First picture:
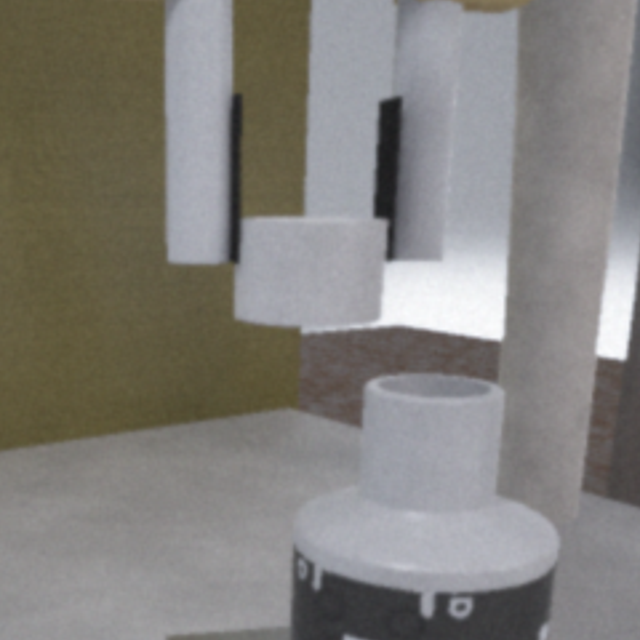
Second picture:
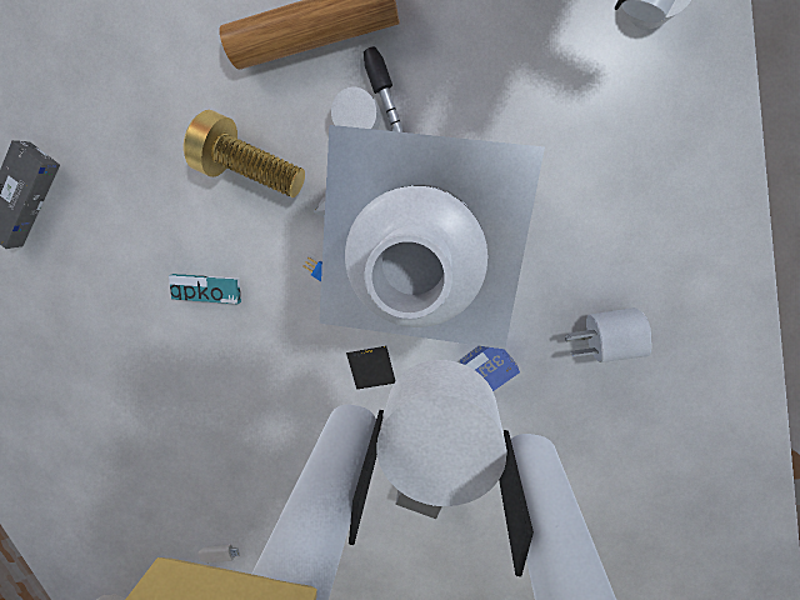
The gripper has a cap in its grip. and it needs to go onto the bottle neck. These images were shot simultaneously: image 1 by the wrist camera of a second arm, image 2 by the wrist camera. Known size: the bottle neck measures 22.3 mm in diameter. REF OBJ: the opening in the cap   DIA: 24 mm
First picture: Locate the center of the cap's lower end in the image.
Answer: (307, 317)

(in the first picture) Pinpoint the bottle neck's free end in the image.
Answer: (433, 386)

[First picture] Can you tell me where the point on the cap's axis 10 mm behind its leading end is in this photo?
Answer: (309, 262)

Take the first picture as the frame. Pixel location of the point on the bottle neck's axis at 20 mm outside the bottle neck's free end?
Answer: (443, 259)

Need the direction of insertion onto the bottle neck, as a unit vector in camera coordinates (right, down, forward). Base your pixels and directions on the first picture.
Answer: [-0.01, 0.95, 0.32]

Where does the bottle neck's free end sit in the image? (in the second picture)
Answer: (407, 278)

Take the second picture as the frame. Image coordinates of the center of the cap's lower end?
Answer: (441, 409)

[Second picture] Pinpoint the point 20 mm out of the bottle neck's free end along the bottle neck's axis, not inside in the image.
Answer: (398, 300)

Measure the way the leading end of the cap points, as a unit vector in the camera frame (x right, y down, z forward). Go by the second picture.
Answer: [0.11, -0.28, 0.95]

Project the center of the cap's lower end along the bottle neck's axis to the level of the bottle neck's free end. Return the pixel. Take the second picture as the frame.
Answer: (441, 394)

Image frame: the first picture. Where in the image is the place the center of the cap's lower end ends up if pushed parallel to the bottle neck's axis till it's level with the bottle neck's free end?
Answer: (306, 357)

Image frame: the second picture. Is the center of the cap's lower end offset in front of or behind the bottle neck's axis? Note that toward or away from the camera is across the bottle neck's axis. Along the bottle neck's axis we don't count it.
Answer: behind

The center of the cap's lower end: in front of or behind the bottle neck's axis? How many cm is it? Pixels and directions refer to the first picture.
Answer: 2.48 cm behind

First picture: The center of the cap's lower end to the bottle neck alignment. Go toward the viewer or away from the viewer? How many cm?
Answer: 2.48 cm toward
